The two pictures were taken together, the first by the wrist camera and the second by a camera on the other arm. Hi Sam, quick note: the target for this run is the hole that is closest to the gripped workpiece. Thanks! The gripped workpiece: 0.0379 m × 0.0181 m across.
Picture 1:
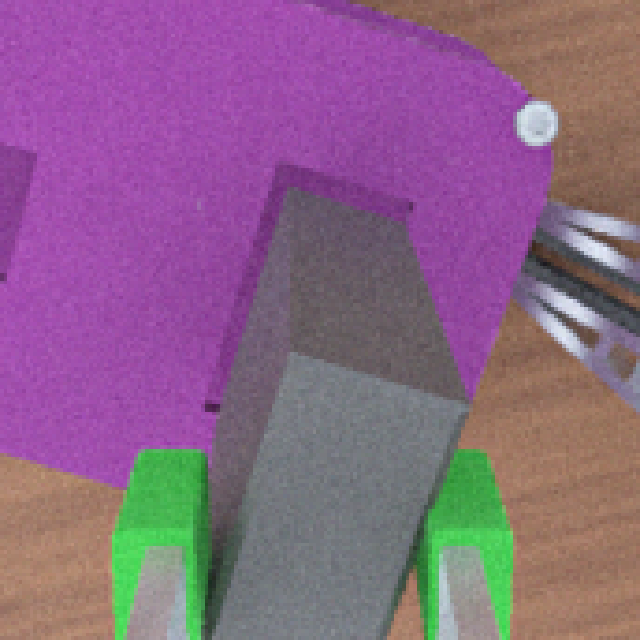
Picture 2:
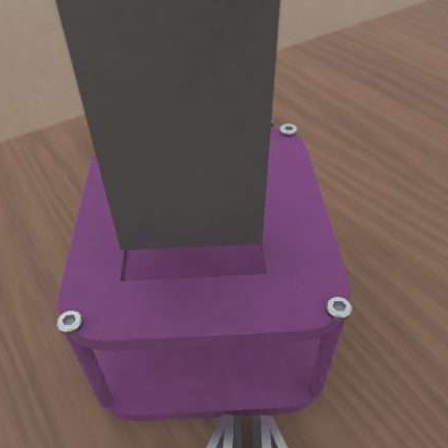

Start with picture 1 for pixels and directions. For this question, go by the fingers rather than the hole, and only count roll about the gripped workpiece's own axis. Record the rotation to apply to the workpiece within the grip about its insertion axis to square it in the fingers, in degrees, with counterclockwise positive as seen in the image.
+18°
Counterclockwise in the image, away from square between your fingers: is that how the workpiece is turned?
No
